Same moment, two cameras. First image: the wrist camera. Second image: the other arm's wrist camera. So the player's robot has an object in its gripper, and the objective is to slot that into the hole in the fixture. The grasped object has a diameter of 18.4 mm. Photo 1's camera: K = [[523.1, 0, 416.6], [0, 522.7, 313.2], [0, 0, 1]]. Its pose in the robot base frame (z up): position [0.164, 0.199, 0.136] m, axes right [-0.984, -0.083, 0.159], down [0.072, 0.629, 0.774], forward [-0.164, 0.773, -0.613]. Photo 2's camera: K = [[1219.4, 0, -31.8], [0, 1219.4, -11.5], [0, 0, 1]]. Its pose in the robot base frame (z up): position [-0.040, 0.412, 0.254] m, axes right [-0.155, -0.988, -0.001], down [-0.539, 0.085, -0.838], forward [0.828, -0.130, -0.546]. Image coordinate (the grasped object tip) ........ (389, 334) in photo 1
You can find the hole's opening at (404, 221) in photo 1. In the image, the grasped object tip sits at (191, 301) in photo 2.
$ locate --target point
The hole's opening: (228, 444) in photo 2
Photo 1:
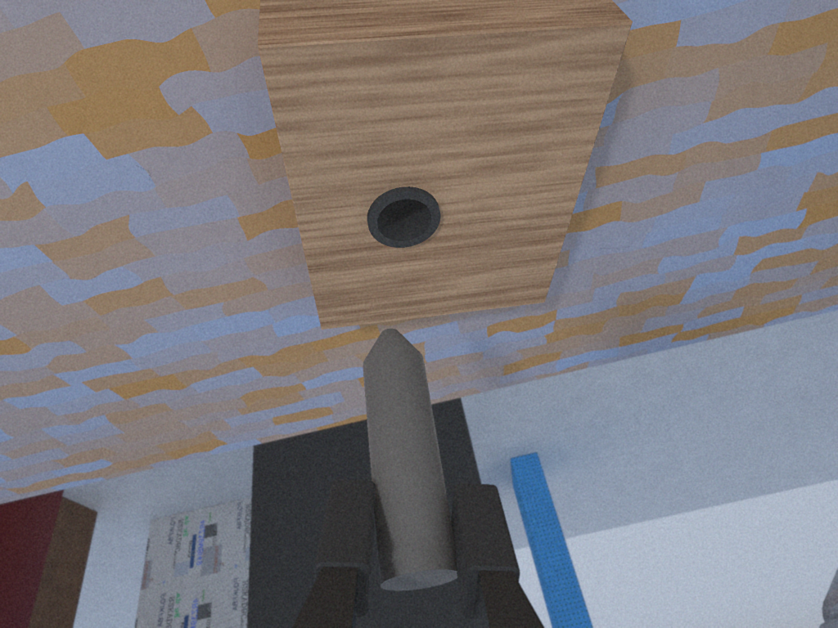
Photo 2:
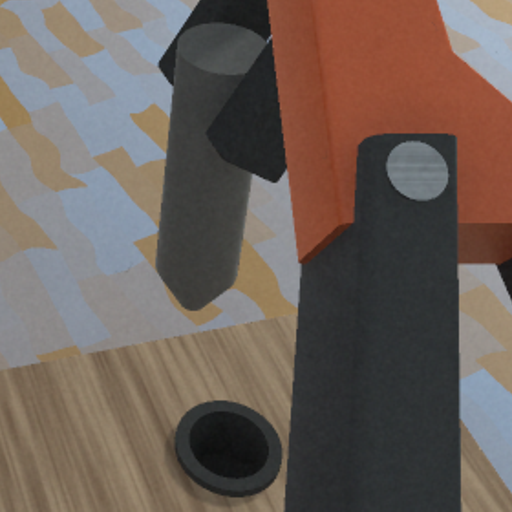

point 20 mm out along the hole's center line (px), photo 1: (413, 261)
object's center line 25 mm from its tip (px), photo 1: (398, 404)
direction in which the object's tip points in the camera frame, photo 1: [-0.13, -0.78, 0.62]
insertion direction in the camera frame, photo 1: [-0.16, -0.77, 0.61]
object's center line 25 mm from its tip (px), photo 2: (202, 220)
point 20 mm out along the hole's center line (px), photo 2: (238, 389)
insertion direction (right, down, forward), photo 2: [0.00, 0.84, 0.55]
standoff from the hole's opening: 41 mm
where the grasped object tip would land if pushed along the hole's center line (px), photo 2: (175, 415)
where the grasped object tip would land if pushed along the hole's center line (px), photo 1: (375, 244)

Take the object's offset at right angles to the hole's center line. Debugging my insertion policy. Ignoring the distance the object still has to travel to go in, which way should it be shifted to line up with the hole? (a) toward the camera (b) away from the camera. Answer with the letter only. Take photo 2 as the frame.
a

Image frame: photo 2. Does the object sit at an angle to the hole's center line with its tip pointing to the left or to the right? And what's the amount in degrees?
right, 1 deg

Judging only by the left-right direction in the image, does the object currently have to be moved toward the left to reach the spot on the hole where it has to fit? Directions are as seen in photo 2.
No

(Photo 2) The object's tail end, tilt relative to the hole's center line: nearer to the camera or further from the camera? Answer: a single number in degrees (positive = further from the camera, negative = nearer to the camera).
1
